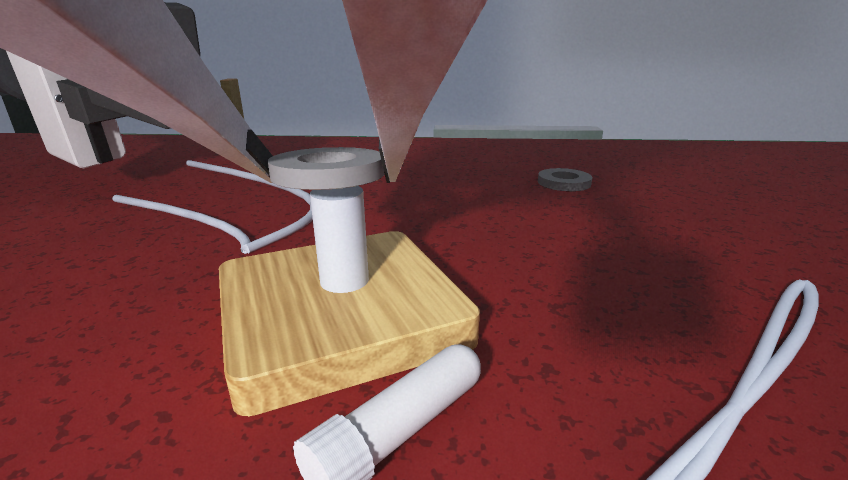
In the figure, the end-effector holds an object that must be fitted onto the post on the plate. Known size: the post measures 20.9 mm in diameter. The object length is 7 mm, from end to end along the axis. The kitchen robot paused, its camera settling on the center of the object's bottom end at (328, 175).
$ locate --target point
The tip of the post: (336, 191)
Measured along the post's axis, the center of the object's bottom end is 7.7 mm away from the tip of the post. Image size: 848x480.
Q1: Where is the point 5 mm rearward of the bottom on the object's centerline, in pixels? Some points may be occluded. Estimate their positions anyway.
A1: (327, 162)
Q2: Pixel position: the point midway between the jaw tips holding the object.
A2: (334, 175)
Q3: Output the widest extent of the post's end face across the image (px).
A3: 53 px
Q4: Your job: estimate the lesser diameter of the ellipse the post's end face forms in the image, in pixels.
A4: 16 px
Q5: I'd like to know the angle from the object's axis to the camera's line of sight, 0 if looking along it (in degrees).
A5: 77°
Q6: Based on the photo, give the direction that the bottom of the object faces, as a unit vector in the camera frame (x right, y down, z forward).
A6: [0.01, 0.93, 0.37]
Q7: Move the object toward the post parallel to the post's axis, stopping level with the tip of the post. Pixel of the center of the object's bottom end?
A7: (330, 194)
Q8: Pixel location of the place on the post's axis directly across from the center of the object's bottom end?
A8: (335, 172)
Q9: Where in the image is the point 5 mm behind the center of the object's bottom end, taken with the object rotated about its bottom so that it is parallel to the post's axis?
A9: (327, 162)
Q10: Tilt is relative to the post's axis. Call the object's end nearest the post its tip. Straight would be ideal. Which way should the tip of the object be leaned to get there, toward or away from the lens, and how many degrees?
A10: Away from the lens, 3°
